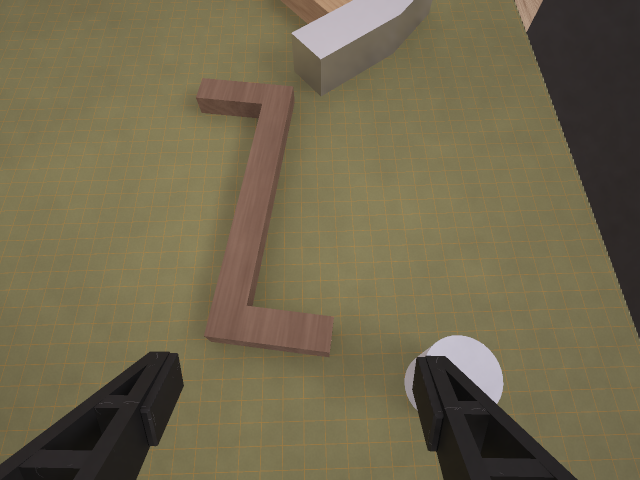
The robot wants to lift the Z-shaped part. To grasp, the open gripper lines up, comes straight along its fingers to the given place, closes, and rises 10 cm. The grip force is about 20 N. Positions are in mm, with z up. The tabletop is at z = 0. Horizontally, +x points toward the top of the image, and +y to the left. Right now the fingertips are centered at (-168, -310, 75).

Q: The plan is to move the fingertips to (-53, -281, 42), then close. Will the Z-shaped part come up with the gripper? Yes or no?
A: No
